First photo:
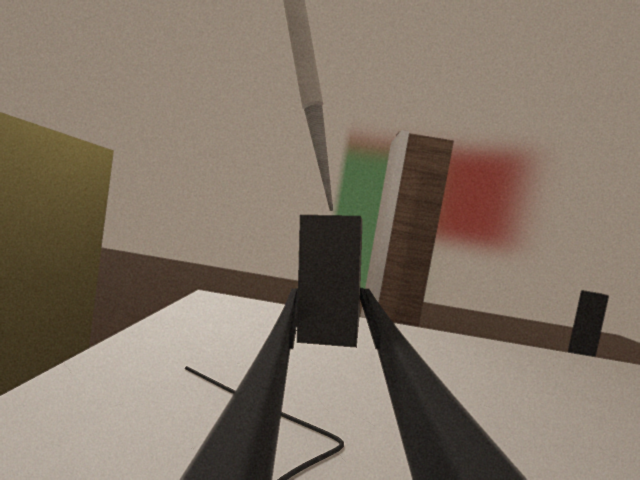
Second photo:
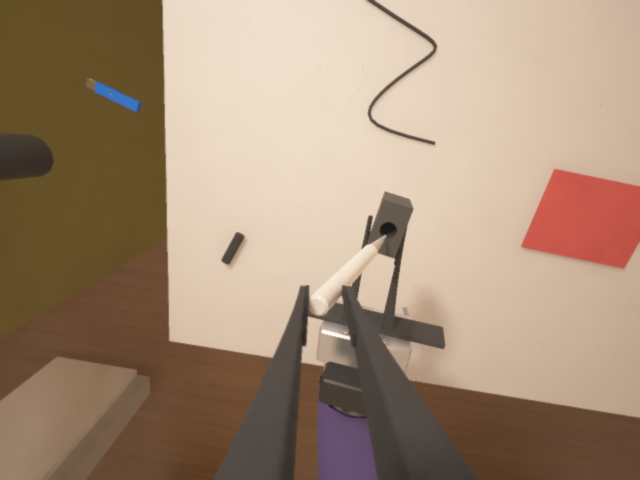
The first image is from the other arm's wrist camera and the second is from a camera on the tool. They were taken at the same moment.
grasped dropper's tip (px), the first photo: x=331, y=210
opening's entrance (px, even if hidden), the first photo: x=333, y=217
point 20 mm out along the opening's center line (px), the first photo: x=335, y=165
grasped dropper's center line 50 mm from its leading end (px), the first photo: x=307, y=78
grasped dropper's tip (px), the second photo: x=385, y=236
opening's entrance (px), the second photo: x=388, y=230
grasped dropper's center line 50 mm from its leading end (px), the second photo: x=365, y=256
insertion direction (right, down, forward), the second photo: [0.20, -0.27, 0.94]
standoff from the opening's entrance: 2.2 mm
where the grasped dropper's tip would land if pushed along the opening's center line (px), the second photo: x=385, y=235
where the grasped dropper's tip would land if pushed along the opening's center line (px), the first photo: x=331, y=216
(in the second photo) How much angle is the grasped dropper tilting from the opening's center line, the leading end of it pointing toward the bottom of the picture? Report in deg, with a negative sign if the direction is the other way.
1
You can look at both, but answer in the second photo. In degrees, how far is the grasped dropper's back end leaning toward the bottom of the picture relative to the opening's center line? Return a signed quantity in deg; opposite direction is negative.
-1
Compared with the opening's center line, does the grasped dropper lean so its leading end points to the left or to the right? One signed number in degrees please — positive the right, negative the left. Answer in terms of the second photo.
12
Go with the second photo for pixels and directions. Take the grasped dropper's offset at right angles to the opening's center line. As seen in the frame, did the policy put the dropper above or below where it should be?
Below
